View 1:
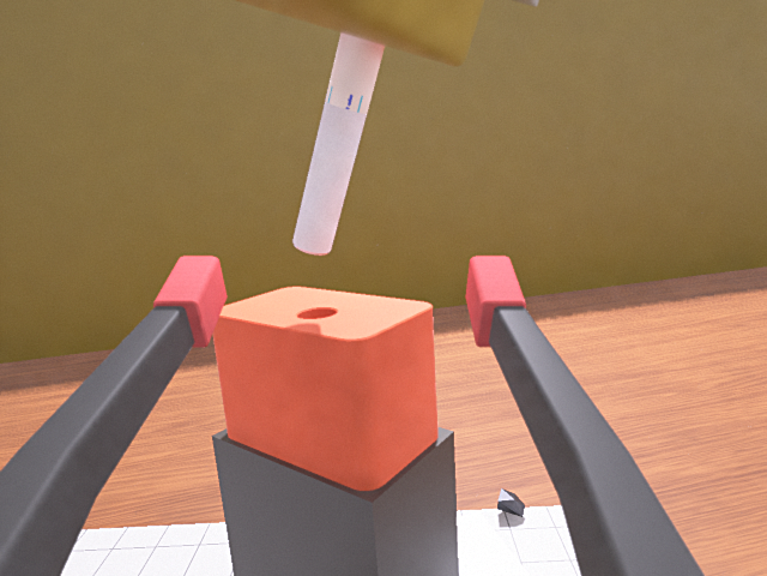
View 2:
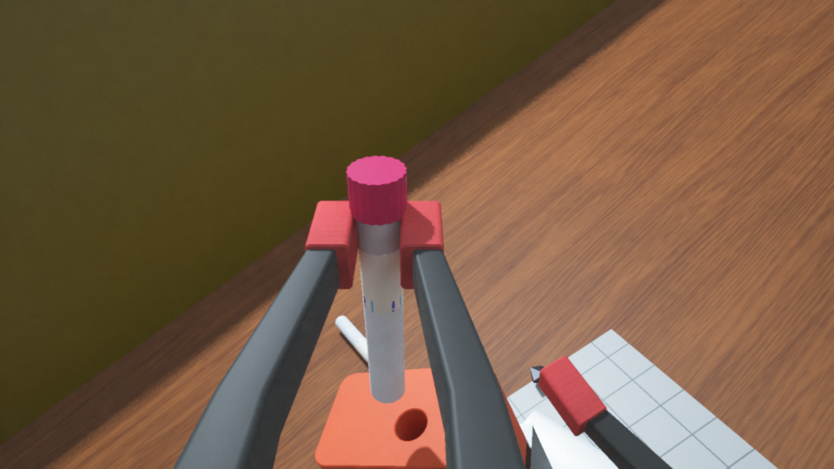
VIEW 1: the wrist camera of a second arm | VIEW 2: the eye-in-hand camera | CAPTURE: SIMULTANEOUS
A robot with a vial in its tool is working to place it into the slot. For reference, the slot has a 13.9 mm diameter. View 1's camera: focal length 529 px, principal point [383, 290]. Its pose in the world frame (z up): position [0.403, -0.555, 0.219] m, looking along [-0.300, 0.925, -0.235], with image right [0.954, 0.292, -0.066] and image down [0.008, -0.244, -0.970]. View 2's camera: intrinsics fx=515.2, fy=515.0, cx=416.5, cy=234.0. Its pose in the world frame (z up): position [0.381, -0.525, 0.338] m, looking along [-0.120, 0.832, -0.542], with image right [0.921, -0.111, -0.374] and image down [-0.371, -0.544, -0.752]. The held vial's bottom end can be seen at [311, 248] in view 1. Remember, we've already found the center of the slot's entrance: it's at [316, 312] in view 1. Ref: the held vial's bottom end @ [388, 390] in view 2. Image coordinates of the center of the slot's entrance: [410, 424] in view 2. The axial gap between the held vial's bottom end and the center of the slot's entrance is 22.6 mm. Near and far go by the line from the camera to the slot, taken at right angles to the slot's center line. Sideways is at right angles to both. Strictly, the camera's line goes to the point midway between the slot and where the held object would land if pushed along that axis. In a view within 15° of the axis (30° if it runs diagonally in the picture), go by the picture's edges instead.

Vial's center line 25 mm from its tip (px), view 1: [329, 176]
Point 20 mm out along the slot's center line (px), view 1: [311, 256]
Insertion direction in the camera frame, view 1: [0.07, 0.97, 0.24]
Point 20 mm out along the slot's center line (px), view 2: [390, 395]
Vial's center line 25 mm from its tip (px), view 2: [385, 345]
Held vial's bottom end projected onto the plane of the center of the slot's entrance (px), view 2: [410, 423]
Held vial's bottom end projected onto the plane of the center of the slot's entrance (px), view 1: [317, 312]
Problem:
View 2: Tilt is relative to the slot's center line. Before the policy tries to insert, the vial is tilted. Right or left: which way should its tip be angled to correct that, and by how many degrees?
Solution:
Right, 19 degrees
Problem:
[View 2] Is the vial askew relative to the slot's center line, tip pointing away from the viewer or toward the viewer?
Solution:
Away
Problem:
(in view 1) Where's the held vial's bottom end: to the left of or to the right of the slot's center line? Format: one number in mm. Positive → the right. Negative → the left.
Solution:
0
